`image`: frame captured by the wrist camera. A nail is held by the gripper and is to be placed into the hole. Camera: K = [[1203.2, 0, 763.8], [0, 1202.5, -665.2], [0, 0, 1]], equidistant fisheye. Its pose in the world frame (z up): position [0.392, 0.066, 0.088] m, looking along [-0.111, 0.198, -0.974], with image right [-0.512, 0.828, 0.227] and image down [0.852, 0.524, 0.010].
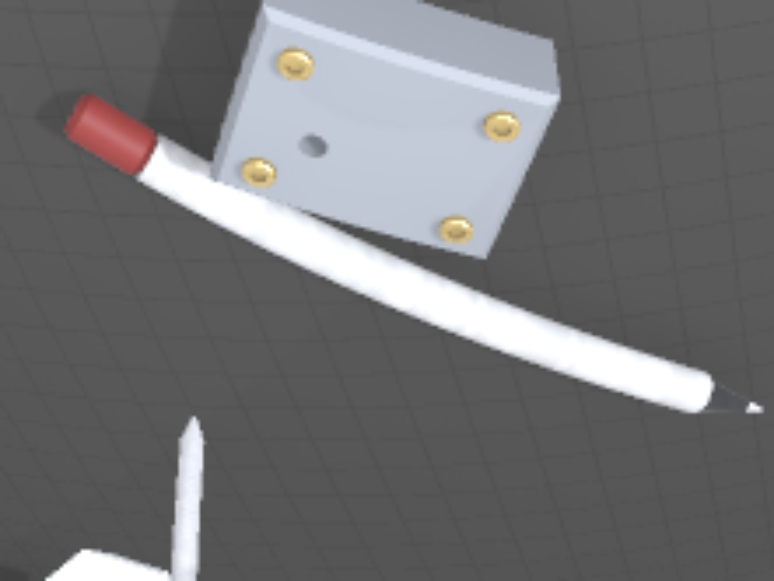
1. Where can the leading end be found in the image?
(194, 417)

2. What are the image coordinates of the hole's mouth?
(313, 146)

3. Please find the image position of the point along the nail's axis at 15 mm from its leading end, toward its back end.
(185, 542)

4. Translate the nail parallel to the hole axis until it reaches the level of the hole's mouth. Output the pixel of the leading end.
(251, 140)

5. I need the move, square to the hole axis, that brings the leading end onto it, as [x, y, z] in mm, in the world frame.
[-3.3, 6.6, 0.0]

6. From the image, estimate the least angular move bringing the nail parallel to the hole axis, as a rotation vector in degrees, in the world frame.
[3, 2, 0]
